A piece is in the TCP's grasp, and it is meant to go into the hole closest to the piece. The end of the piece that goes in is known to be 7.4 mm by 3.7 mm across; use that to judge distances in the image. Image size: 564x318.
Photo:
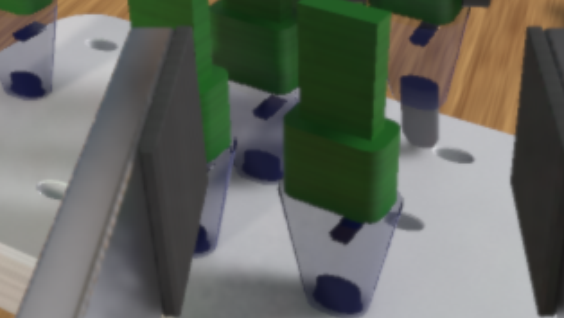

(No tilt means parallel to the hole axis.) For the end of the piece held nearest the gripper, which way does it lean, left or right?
left

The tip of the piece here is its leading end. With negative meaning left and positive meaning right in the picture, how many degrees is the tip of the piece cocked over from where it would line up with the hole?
4°

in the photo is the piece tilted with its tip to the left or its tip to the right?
right

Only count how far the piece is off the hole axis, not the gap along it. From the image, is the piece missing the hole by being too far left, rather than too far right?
Yes

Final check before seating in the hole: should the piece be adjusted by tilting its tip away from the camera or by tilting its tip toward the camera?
It should be adjusted by tilting its tip 9° toward the camera.
